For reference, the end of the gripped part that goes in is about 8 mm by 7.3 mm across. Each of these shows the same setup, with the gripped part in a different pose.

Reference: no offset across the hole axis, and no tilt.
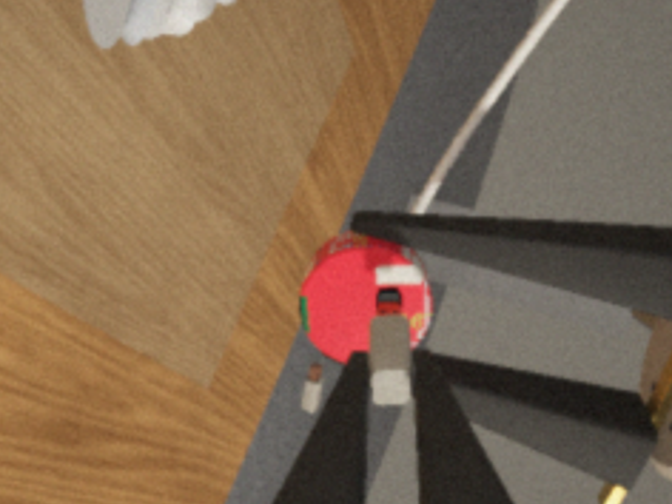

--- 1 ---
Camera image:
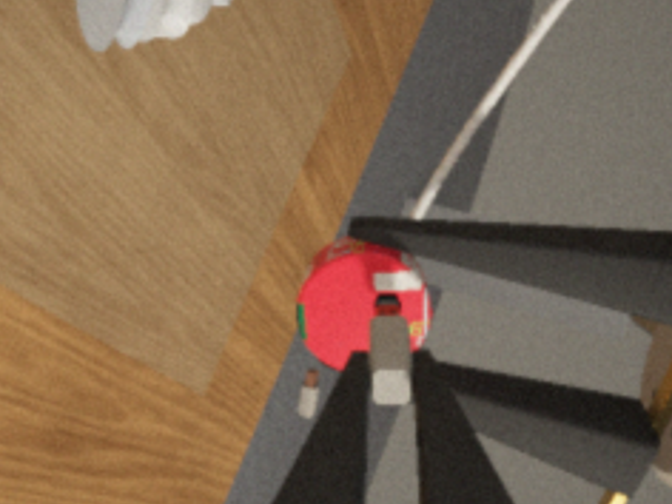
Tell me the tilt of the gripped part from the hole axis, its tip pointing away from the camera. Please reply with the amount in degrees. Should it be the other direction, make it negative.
0
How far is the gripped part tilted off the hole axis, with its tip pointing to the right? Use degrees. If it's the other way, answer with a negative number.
0
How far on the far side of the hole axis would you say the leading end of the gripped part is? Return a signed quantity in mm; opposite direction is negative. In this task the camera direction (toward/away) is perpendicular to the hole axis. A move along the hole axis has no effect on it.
-0.1
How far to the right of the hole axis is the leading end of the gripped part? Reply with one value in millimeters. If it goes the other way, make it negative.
0.0

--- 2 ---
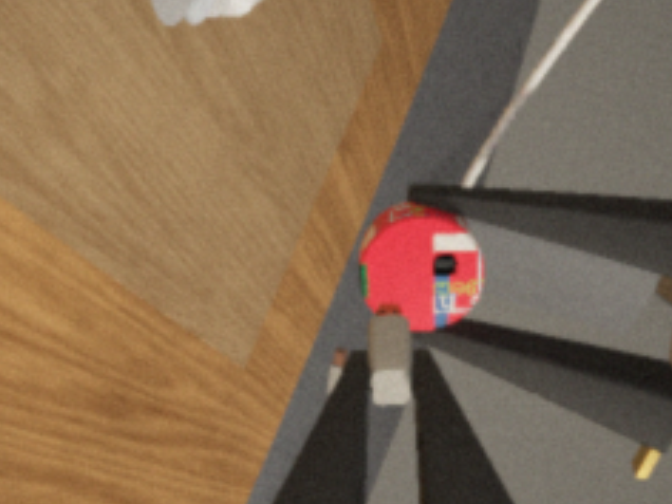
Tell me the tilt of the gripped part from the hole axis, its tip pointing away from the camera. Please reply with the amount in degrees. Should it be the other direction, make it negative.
0
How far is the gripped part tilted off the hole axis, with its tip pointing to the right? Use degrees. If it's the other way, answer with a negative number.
0
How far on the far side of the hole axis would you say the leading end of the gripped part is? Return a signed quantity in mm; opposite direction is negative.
2.2
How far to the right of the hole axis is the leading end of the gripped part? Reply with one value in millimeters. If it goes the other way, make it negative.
-18.9

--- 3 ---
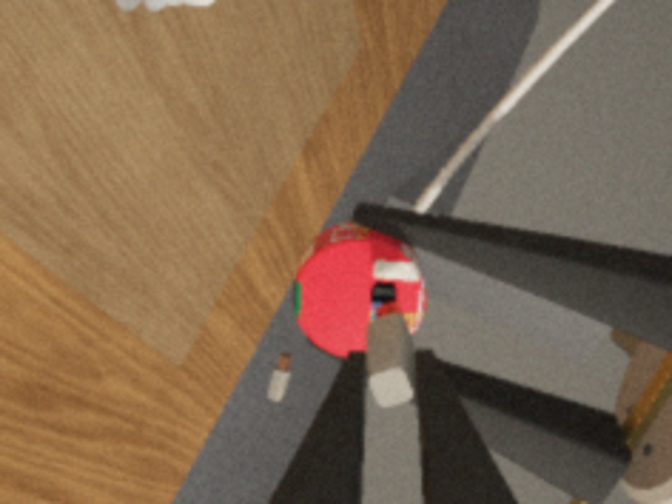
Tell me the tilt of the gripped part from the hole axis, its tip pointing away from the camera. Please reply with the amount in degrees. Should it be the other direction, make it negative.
0
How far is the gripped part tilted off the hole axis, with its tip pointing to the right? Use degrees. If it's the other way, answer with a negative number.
0
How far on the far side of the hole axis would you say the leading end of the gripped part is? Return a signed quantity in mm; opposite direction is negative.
1.7
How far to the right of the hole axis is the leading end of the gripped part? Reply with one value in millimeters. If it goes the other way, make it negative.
1.5

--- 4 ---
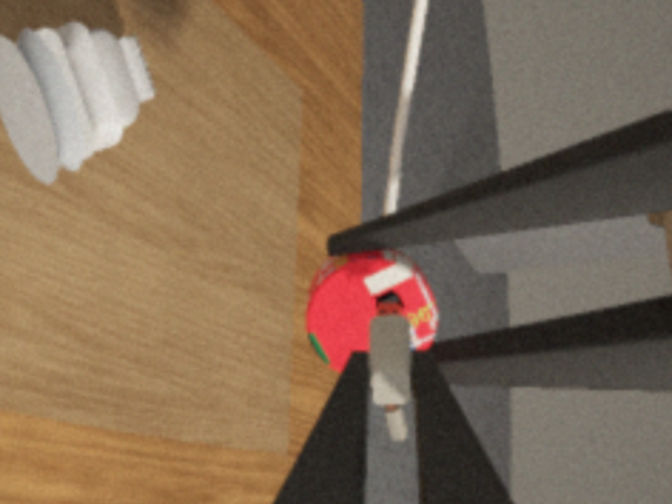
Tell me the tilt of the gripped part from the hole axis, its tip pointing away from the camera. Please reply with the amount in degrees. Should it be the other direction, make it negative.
-2
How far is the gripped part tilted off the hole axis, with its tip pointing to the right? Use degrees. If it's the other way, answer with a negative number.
4
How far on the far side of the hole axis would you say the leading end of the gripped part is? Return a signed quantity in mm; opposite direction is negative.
-1.7
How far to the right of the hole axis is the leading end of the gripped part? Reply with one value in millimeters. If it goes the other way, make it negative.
-0.5

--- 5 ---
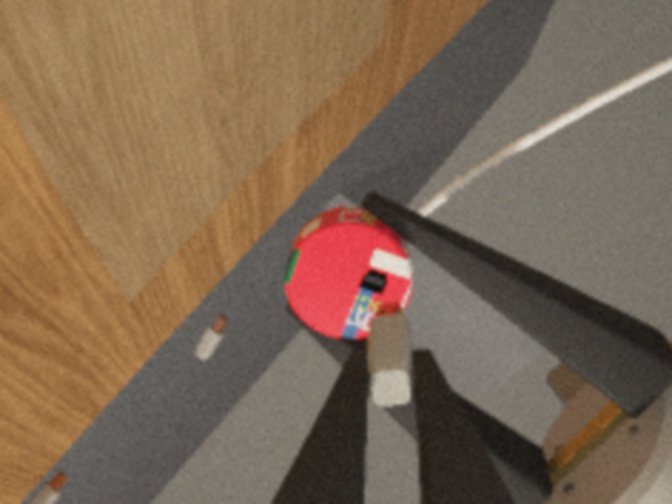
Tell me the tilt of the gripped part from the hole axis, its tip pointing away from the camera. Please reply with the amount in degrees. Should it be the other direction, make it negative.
-1
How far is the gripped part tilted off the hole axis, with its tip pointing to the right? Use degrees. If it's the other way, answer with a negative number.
0
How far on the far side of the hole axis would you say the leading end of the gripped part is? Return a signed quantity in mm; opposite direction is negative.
0.8
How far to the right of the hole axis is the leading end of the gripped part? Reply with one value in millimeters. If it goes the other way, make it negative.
4.7

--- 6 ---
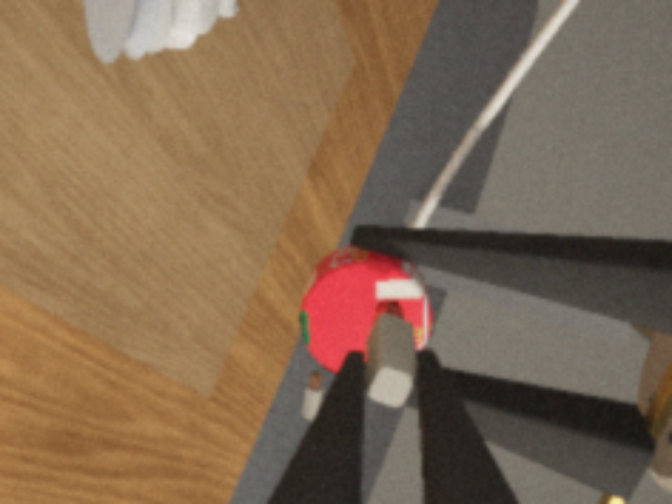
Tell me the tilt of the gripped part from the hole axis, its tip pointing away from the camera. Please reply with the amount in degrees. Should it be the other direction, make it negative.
0
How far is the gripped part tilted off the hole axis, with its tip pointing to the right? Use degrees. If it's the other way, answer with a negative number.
0
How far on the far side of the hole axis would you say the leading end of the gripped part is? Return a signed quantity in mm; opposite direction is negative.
-4.5
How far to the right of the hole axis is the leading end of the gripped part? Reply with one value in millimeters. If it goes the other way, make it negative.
0.1

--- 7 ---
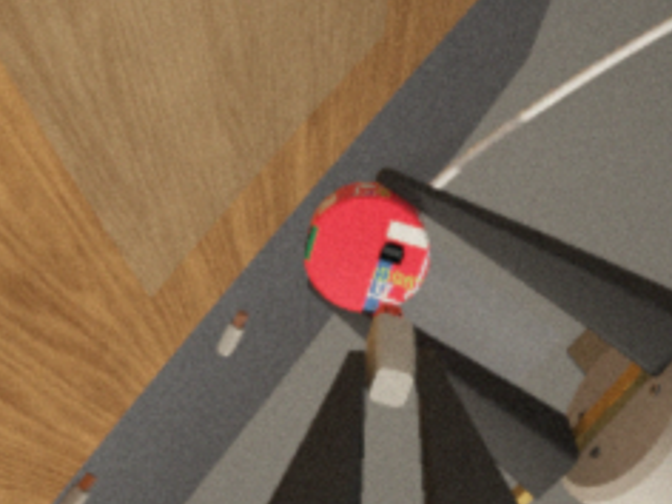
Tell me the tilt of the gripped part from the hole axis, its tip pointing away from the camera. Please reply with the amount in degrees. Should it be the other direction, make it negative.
0
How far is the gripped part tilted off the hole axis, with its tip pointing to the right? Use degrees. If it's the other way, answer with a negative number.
0
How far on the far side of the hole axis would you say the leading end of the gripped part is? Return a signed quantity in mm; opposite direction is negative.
7.6
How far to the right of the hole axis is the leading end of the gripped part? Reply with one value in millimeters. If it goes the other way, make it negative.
-1.8
